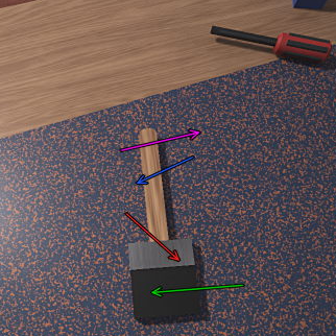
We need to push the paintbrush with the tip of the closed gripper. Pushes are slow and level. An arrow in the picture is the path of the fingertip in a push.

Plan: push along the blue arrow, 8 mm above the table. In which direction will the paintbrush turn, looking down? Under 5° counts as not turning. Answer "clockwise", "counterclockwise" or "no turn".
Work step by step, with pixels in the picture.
The push goes from (193, 157) to (137, 182).
In the picture, it goes mostly left.
The center of mass is at (159, 242).
The push's line passes above the center of mass.
Pushing left, above the center of mass, turns it counterclockwise.
Answer: counterclockwise
